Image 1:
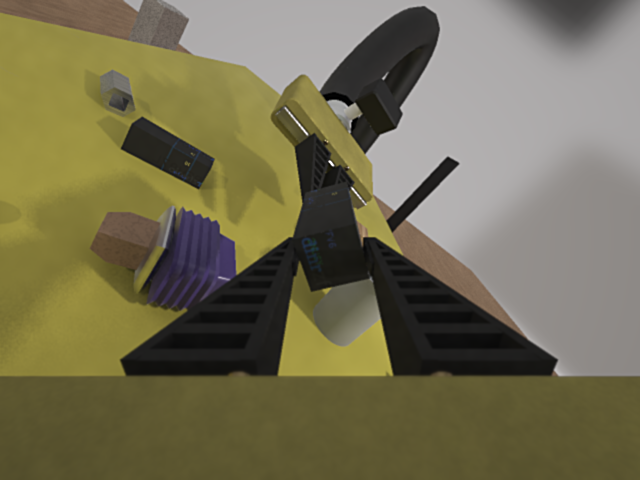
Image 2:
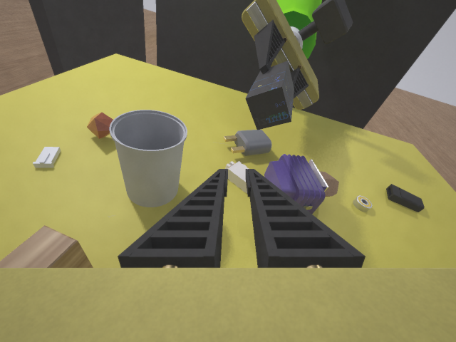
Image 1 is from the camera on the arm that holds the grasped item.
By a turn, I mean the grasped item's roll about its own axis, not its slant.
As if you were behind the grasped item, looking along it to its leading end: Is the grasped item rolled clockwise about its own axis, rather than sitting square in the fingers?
no
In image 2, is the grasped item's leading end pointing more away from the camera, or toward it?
toward
